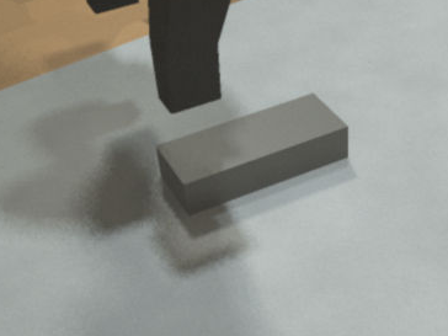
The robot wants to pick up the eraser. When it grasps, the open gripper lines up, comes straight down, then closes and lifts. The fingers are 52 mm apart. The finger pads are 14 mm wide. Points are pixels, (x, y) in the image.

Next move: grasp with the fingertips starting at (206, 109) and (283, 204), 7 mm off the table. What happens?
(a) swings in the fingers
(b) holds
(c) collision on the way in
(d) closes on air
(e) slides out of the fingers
b
